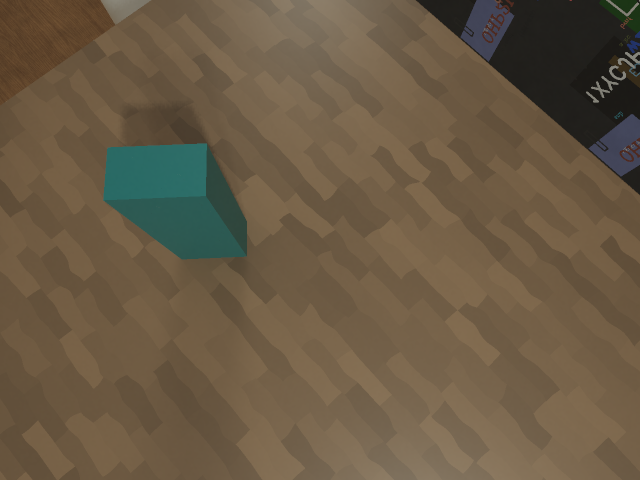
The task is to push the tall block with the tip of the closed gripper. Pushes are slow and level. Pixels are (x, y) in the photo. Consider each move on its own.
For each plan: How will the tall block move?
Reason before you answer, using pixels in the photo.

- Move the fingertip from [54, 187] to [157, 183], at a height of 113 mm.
Center of mass: [191, 213]
The push is 113 mm up, and the edge of the base is 24 mm past the center of mass.
Tipping takes table friction over about 0.2, and most tables have more.
Answer: It starts to tip over.

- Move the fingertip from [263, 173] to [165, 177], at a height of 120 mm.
Center of mass: [191, 213]
The push is 120 mm up, and the edge of the base is 24 mm past the center of mass.
Tipping takes table friction over about 0.2, and most tables have more.
Answer: It starts to tip over.
